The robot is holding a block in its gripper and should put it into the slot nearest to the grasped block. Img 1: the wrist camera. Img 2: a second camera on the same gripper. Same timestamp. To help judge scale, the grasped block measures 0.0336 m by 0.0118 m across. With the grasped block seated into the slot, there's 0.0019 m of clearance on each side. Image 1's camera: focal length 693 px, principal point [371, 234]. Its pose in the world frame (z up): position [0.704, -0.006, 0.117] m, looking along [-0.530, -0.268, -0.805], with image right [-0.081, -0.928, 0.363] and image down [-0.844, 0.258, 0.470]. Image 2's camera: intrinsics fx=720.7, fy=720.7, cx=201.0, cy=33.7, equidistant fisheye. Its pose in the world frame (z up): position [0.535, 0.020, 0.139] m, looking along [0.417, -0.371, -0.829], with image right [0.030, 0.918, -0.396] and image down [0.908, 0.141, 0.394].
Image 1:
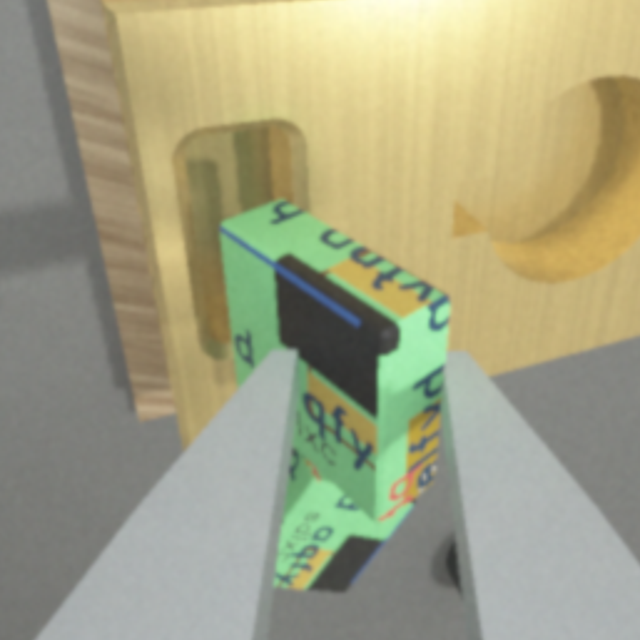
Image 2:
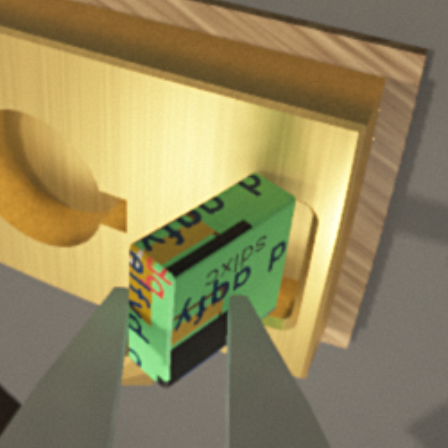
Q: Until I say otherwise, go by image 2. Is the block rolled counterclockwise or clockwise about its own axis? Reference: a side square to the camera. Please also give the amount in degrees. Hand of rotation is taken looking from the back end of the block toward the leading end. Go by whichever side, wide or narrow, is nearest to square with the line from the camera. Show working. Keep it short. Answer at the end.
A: Across its leading end, its midline runs from [248, 231] to [285, 255]
Square to the camera, that would run from [252, 223] to [280, 263]
So it's rolled about 32° counterclockwise
Answer: 32° counterclockwise
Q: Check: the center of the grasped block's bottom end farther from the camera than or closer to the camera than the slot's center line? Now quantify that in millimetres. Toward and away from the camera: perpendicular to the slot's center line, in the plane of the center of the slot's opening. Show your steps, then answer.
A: Image 2: leading end at [266, 243], slot at [266, 264]
Image 1: leading end at [259, 301], slot at [250, 248]
Let g be the gap along the axis, d the offset away from image 2's camera, and s the offset to the right in image 2
s ≈ -2.2 mm
In image 2 it looks -4.0 mm out along the axis: 0.72 g + 0.7 d + 0.01 s = -4.0
In image 1 it looks 8.1 mm out along the axis: 0.53 g - 0.73 d - 0.42 s = 8.1
Solving: g = 2.4 mm, d = -8.1 mm
Answer: 8.1 mm closer
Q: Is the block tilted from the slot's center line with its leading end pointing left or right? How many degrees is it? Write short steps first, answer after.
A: Leading end at [266, 243]
30 mm back along its center line: [162, 312]
If it were straight, that would be at [212, 341]
The difference has a component of 57.9 px left
At about 5.32 px/mm, that's 57.9 / 5.32 = 10.9 mm
Its back end leans asin(10.9 / 30) = 21° that way, so its leading end points right
Answer: 21° right
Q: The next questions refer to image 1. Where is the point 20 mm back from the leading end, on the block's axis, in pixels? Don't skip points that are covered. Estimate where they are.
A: [342, 364]
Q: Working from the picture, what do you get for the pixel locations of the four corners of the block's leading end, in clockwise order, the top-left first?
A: [220, 223], [281, 200], [290, 364], [239, 393]
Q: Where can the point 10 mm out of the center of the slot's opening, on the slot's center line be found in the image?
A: [266, 282]
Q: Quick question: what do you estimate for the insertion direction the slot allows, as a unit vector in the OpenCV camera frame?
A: [-0.36, -0.47, 0.80]
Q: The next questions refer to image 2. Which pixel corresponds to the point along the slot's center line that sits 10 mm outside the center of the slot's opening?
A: [250, 293]
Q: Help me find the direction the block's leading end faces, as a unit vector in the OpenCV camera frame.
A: [0.71, -0.27, 0.65]
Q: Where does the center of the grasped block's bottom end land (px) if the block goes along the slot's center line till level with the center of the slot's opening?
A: [269, 236]
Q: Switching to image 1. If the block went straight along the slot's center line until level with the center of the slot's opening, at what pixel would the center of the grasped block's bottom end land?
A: [256, 293]
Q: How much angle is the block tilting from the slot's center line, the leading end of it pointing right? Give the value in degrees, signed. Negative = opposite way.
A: -21
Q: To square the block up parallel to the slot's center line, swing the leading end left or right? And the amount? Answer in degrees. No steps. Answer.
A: 21° right
